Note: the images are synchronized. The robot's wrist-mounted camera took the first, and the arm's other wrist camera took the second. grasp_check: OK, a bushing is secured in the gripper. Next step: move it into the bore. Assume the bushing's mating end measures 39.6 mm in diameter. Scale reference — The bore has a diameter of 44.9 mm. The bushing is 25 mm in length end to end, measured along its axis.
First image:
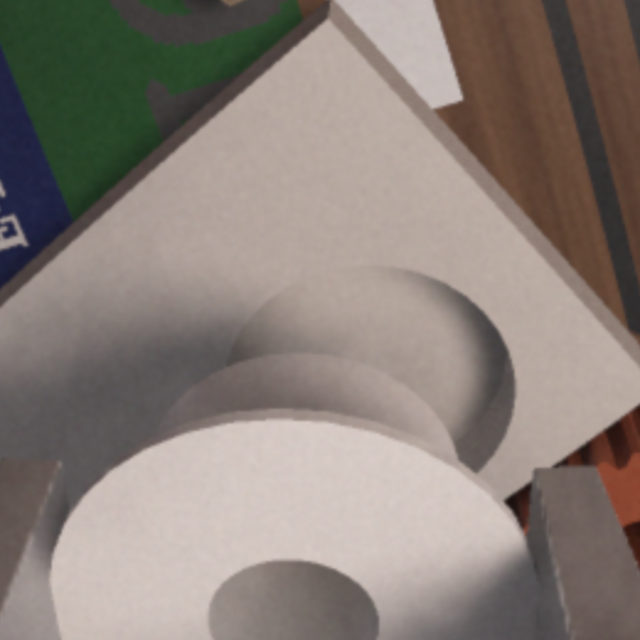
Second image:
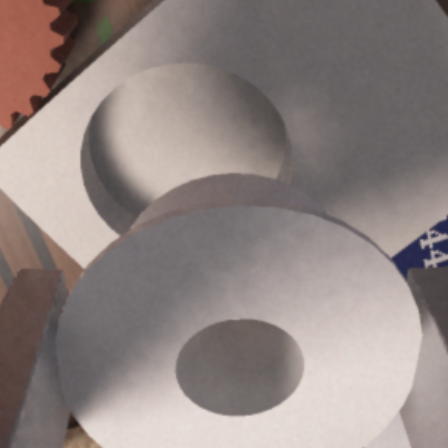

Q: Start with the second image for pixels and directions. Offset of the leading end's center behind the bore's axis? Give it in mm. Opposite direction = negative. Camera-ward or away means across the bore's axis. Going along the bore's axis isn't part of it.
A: 7
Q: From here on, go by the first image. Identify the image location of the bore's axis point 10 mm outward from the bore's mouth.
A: (369, 433)
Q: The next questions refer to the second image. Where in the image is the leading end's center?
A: (232, 276)
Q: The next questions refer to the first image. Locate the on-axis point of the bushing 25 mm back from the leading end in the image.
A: (293, 621)
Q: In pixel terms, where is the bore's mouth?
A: (369, 397)
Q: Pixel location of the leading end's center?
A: (303, 488)
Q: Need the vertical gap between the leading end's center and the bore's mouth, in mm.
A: 33 mm
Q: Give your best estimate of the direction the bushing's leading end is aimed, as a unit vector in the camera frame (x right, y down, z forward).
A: [-0.01, -0.34, 0.94]
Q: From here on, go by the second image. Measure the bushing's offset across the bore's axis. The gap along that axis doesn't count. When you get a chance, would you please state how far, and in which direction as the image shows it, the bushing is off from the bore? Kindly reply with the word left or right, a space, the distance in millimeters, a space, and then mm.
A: right 8 mm
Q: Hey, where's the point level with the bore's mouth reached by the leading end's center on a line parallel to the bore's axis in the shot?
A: (226, 194)
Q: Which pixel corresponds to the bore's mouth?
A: (186, 166)
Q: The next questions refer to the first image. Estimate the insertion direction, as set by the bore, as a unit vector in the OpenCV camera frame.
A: [-0.01, -0.34, 0.94]
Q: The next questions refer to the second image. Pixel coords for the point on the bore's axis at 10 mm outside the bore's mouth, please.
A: (185, 186)
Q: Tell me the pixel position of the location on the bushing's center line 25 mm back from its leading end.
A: (240, 368)
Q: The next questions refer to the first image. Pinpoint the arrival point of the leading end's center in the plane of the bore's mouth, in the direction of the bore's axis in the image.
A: (313, 360)
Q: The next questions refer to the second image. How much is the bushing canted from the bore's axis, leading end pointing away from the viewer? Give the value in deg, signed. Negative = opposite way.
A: 0
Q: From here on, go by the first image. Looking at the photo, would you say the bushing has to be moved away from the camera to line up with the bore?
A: Yes
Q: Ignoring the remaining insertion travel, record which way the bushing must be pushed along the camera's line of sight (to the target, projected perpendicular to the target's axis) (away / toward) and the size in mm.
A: Away, 6 mm
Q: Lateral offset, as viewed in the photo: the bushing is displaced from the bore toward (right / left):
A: Left
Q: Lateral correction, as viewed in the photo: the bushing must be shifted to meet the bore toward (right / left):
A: Right
